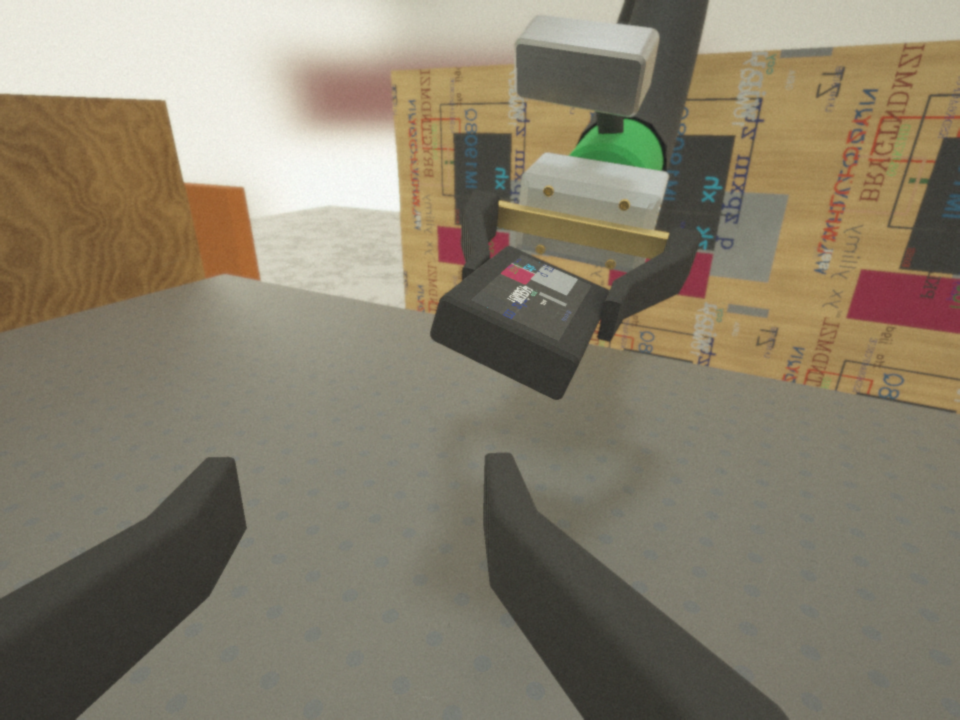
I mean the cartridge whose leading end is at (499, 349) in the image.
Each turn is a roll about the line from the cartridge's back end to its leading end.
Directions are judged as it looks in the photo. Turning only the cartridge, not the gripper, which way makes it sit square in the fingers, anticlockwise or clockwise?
anticlockwise
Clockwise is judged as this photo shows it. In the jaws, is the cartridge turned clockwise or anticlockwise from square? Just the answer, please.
clockwise
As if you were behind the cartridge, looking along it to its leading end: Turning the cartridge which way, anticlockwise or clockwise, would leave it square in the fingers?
clockwise
